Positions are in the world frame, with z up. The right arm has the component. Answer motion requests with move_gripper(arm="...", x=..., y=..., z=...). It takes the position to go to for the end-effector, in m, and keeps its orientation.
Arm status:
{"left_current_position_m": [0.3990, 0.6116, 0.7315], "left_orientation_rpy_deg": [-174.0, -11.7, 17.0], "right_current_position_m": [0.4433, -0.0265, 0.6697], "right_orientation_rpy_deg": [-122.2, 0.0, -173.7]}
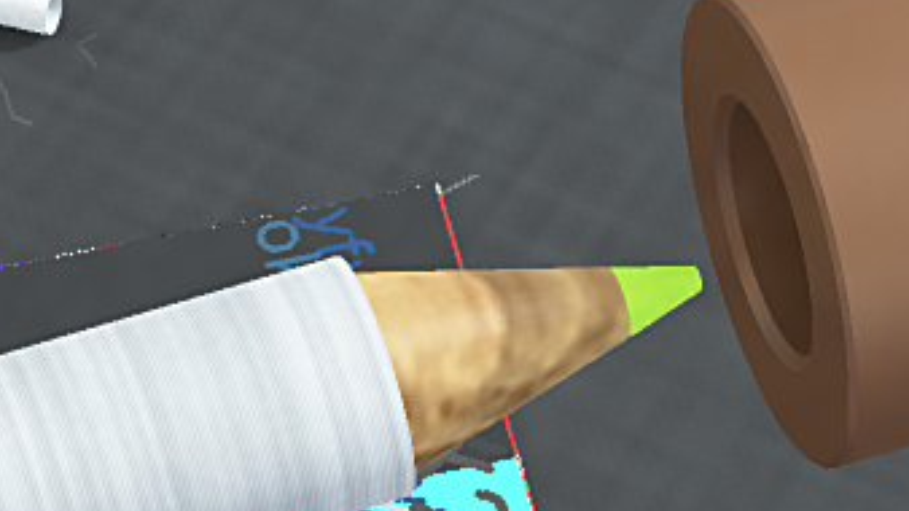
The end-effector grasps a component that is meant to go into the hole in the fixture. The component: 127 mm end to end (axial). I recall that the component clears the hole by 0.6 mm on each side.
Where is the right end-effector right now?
[0.4433, -0.0265, 0.6697]
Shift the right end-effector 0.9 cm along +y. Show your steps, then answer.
Now at [0.4433, -0.0265, 0.6697]
Move by [0.0000, 0.0090, 0.0000]
x: 0.4433 + 0.0000 = 0.4433
y: -0.0265 + 0.0090 = -0.0175
z: 0.6697 + 0.0000 = 0.6697
Answer: move_gripper(arm="right", x=0.4433, y=-0.0175, z=0.6697)
